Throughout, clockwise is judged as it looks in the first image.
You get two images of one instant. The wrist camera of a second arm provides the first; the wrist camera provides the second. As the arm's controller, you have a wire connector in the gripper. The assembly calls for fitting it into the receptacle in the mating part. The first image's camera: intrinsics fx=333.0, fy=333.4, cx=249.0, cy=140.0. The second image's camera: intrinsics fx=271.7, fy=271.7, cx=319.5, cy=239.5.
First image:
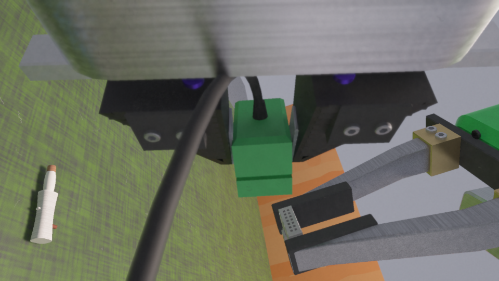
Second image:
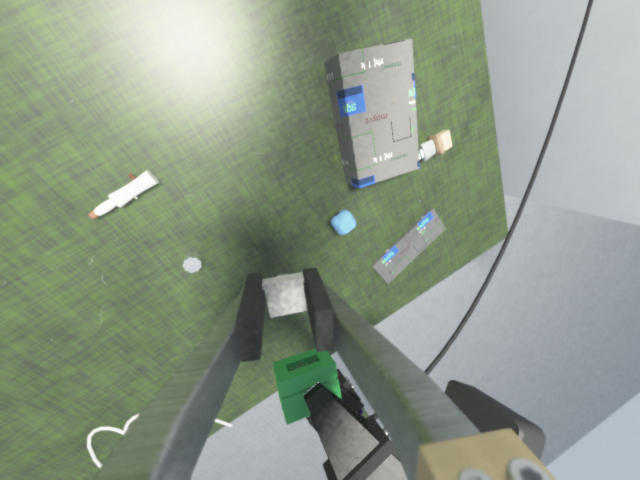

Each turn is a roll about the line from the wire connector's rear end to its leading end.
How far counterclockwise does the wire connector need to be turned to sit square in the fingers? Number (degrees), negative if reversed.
0
